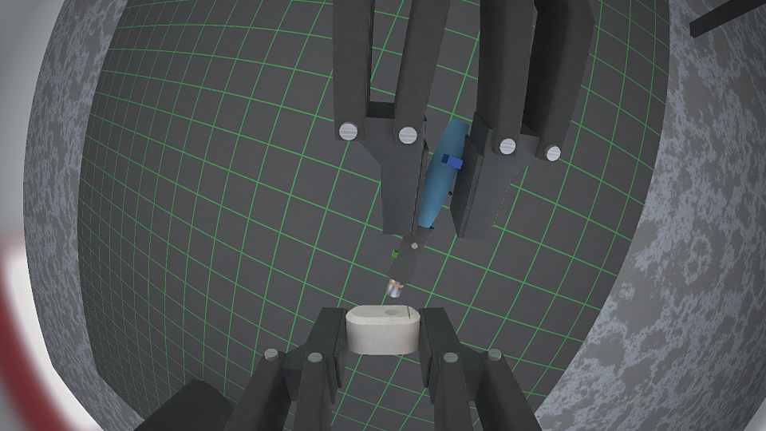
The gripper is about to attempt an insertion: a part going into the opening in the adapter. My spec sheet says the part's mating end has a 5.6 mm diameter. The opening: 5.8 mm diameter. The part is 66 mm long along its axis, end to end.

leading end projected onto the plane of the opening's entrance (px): [392, 315]
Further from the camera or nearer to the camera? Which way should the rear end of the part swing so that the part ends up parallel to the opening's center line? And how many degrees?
further, 7°
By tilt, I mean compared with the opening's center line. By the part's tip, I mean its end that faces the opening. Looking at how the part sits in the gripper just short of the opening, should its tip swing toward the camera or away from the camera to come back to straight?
Its tip should swing 7° toward the camera.
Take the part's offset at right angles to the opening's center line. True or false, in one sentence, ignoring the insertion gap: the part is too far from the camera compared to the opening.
False, it is not too far from the camera.
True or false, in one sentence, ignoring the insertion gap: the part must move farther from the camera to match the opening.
True, it must move farther from the camera.
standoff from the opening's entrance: 9.4 mm
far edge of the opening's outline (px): [392, 309]
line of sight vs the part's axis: 63°
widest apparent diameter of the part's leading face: 15 px
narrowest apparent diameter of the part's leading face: 7 px
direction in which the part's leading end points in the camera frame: [-0.34, 0.91, 0.24]
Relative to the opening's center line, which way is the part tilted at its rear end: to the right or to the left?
right
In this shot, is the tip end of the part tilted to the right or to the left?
It's tilted to the left.
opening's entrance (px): [392, 312]
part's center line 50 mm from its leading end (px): [443, 167]
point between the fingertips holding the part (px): [434, 221]
